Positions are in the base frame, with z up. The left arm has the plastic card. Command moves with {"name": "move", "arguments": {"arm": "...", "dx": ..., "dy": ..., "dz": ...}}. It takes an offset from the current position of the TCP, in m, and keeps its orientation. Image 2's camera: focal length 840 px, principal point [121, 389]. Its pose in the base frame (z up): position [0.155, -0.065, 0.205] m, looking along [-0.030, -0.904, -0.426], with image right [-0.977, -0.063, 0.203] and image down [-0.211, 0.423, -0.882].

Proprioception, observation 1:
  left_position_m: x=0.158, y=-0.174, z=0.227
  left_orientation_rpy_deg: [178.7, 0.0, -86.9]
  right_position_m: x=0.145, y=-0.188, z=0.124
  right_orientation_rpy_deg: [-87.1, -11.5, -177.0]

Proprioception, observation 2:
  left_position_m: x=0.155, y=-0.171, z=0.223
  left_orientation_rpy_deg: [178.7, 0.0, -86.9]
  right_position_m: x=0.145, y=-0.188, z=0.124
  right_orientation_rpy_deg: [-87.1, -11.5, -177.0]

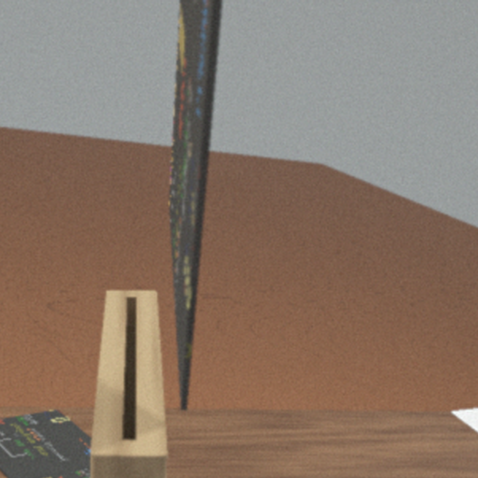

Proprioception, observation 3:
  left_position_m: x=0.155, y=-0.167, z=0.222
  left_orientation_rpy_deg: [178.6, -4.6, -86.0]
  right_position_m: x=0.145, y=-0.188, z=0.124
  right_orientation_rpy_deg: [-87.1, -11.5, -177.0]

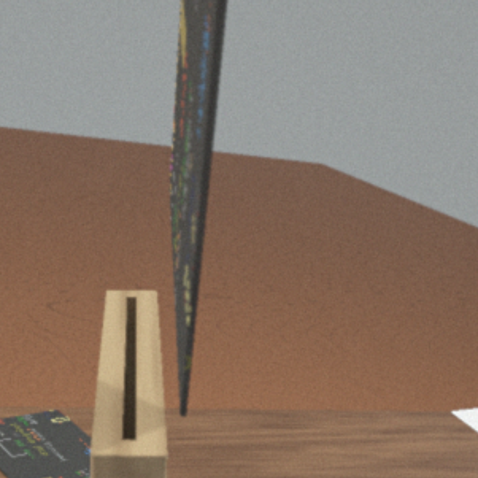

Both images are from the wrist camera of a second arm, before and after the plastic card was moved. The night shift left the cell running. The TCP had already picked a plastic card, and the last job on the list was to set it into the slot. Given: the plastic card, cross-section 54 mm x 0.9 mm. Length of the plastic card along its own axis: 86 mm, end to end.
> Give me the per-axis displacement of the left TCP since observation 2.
x=0.000, y=0.004, z=-0.001
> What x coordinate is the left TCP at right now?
0.155 m
